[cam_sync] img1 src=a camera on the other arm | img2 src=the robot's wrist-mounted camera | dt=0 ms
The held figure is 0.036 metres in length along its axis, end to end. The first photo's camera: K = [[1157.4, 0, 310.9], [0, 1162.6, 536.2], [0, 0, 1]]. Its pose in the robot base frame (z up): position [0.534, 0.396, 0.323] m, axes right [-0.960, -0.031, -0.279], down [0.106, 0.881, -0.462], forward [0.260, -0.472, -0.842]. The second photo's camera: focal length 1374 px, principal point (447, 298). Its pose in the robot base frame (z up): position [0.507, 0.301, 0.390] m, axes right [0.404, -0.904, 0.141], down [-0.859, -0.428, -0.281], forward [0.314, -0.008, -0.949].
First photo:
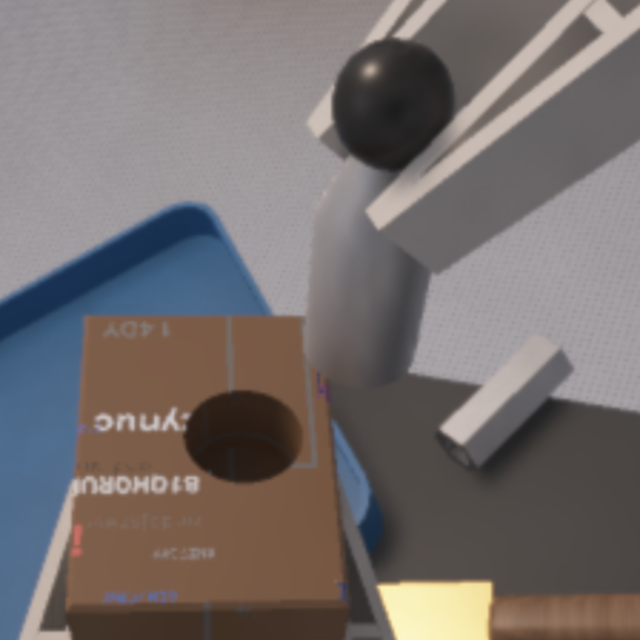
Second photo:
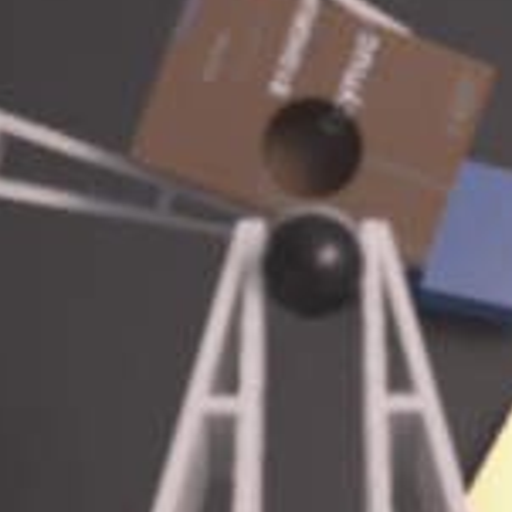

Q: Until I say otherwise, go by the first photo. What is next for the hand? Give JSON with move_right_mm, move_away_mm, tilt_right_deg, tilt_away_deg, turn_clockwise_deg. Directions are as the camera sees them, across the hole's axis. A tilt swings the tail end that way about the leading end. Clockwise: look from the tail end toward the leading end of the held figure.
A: {"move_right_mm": -12.1, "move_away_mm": -6.3, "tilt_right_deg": 0, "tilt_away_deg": 0, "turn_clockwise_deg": 0}
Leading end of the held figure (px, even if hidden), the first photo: (359, 349)
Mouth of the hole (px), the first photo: (243, 435)
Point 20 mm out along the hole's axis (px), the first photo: (246, 306)
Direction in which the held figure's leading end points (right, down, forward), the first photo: [-0.06, 0.57, 0.82]
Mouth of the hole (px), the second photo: (312, 148)
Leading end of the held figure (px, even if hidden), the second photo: (313, 253)
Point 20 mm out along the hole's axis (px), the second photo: (312, 142)
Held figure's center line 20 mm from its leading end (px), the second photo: (313, 260)
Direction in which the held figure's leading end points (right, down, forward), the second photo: [-0.10, -0.07, 0.99]
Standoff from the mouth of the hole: 8.9 mm
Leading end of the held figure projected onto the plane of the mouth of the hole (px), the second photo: (313, 250)
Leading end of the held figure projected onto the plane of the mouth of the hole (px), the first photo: (351, 402)
